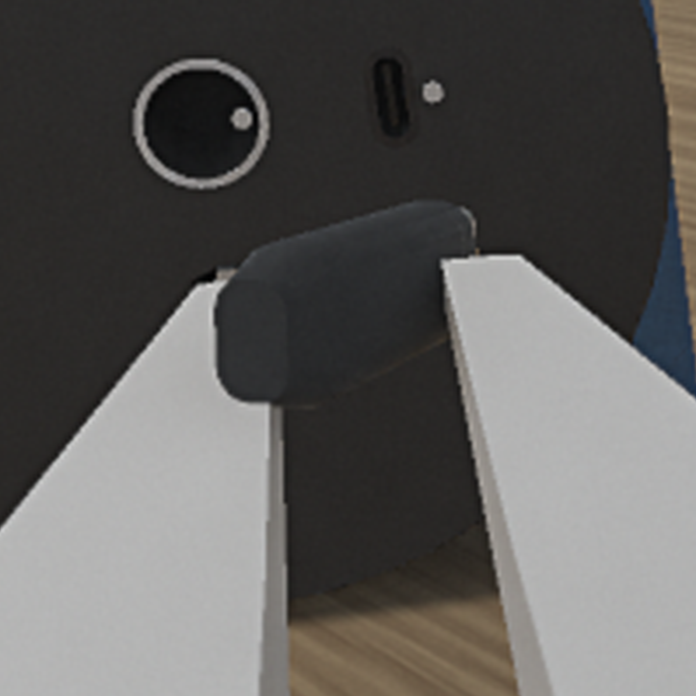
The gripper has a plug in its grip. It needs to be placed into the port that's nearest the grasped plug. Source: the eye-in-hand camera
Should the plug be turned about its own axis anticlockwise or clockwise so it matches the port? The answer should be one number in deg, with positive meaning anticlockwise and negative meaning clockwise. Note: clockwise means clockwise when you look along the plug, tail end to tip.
2
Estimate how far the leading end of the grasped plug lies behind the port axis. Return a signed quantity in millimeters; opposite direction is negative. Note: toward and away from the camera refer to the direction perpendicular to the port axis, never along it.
5.2
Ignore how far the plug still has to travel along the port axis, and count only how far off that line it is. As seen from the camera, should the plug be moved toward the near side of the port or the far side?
near
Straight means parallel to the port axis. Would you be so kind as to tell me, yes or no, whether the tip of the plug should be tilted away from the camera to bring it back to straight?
No
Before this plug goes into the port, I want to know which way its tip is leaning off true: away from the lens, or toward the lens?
Away from the lens
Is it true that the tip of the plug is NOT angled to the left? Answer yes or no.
yes
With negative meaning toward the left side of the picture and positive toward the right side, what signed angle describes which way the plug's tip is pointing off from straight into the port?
+21°
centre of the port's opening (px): (391, 97)
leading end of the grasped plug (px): (464, 256)
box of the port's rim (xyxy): [372, 56, 410, 138]
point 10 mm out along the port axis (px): (397, 130)
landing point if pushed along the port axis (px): (433, 136)
